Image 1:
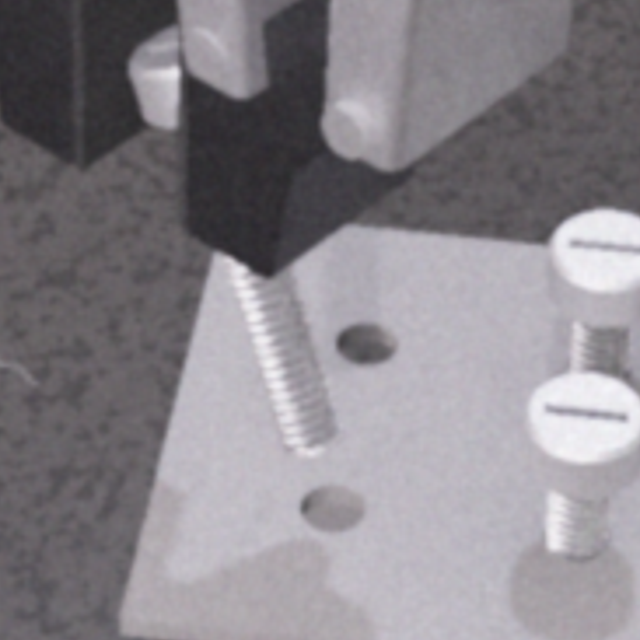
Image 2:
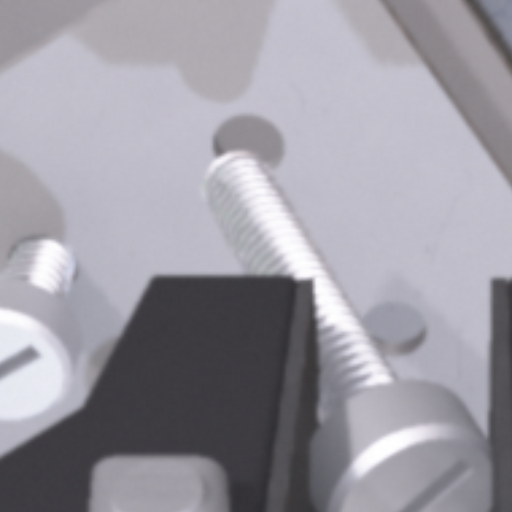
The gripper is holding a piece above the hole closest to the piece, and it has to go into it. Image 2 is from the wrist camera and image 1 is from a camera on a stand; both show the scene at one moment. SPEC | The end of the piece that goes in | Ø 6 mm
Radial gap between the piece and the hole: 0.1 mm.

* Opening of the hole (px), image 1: (332, 508)
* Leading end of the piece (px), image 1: (314, 442)
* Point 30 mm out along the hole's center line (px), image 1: (336, 272)
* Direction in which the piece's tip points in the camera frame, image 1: [0.27, 0.87, 0.42]
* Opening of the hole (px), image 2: (248, 146)
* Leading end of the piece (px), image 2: (235, 181)
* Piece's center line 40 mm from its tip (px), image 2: (411, 492)
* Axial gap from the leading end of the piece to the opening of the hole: 10 mm
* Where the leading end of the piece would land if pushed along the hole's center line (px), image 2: (249, 121)
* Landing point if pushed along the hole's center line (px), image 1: (313, 521)

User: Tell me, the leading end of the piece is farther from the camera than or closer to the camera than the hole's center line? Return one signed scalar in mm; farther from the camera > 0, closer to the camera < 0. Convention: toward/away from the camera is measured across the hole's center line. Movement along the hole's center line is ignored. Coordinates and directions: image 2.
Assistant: -2

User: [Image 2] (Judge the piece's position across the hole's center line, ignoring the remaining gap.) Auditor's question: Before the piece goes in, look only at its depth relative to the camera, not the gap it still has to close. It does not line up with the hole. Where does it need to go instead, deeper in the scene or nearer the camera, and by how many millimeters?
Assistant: Deeper in the scene, 2 mm

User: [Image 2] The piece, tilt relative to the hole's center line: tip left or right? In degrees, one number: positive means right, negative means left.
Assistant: -21

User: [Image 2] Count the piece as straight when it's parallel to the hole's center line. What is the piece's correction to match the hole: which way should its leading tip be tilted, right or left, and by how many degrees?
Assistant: Right, 21 degrees

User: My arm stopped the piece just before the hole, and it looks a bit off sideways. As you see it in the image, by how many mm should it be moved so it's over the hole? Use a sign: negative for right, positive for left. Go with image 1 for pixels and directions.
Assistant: -2 mm

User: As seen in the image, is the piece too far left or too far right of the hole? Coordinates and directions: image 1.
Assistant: Too far left
